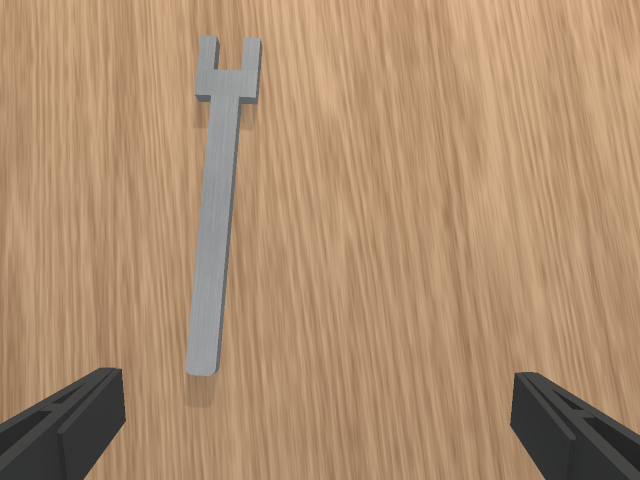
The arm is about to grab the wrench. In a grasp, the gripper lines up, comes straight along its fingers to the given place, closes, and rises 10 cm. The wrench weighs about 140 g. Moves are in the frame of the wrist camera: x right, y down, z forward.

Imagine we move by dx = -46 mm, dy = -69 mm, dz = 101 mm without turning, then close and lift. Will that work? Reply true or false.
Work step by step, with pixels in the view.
Open fingertips: (113, 175) and (325, 176)
Their height above the table: 7 mm
Way in: clear.
The fingers overlap it by 4 mm from their tips.
Width at the pads: 12 mm
Once gripped, the pads press on it head-on.
Weight: about 140 g
Center of mass: (219, 183)
The pads can hold that.
Answer: true

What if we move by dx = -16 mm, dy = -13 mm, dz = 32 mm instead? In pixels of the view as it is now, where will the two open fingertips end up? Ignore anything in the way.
(115, 321) and (422, 324)
